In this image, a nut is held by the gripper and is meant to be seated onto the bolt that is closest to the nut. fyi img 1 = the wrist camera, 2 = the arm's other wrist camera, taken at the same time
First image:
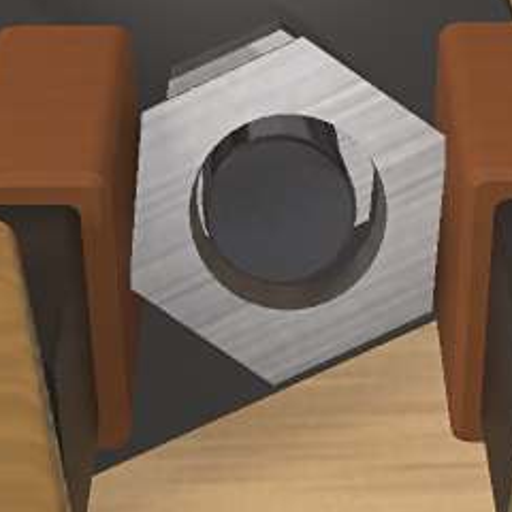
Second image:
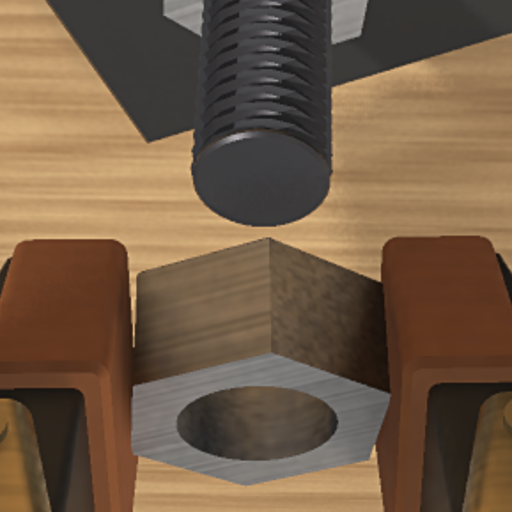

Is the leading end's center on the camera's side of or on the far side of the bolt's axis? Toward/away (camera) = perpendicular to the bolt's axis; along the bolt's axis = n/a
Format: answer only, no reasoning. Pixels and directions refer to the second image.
Far side
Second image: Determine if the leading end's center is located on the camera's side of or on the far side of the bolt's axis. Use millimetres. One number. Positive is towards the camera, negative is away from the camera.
-2.9
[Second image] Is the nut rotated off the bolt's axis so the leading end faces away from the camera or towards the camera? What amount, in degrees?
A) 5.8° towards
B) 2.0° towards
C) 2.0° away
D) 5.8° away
A
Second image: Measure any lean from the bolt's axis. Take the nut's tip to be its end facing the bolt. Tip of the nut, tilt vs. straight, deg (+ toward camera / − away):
5.8°
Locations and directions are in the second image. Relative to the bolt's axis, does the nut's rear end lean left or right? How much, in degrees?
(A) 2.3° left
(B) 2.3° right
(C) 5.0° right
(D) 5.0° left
B
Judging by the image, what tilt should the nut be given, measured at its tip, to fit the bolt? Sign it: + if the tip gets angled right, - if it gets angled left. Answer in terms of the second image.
2.3°
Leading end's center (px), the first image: (288, 196)
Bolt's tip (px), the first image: (280, 211)
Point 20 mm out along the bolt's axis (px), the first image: (294, 293)
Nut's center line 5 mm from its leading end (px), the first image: (288, 205)
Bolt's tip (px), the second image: (261, 183)
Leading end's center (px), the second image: (255, 313)
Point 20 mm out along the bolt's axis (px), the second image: (253, 424)
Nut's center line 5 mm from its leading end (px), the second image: (256, 377)
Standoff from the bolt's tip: 9.1 mm
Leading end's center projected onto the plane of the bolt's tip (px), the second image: (259, 211)
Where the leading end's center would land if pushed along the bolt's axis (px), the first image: (282, 167)
